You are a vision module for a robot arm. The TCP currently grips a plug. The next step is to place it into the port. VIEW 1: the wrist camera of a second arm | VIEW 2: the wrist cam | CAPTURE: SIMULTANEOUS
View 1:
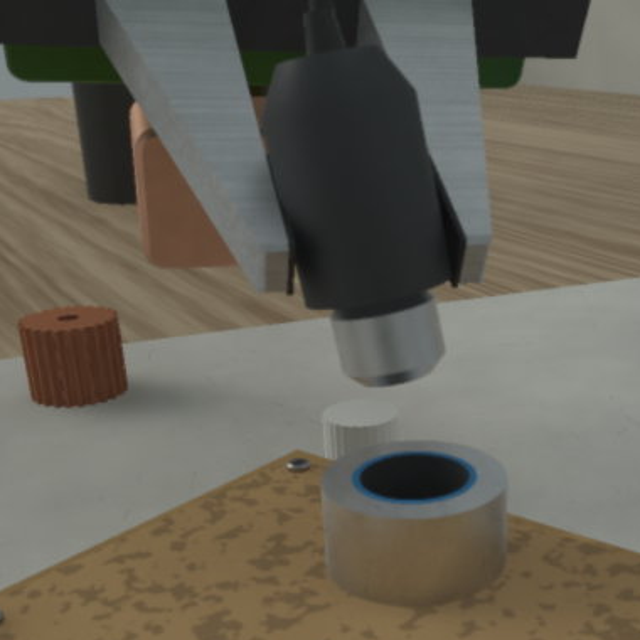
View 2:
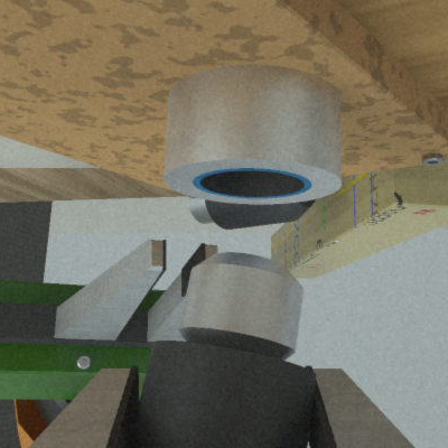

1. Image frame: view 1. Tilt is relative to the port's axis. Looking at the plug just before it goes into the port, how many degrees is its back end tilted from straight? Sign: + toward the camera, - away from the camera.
-5.3°

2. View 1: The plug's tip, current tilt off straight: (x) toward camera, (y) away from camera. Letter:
x

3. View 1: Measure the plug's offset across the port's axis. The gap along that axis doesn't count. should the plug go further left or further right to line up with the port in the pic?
further right

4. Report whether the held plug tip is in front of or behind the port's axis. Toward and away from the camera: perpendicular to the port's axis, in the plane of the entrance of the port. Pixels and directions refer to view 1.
Behind

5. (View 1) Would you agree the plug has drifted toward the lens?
No

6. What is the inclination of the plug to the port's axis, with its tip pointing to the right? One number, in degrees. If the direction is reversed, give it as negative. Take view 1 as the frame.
10.2
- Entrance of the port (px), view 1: (414, 476)
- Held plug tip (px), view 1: (397, 375)
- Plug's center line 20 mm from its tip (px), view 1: (370, 252)
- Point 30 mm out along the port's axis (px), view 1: (409, 292)
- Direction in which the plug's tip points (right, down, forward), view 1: [0.18, 0.93, 0.32]
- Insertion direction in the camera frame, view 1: [0.00, 0.92, 0.40]
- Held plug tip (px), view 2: (249, 265)
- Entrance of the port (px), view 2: (251, 184)
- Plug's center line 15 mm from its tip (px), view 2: (232, 367)
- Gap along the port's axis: 15 mm
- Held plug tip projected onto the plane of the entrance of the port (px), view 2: (252, 172)
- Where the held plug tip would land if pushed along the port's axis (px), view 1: (400, 458)
